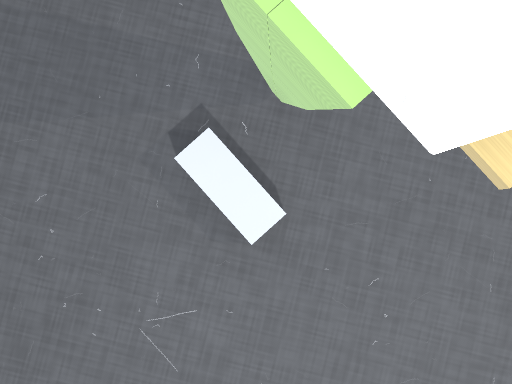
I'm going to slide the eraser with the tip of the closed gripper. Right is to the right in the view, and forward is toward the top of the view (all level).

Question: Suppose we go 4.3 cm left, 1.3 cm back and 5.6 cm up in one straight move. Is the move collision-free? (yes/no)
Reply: yes
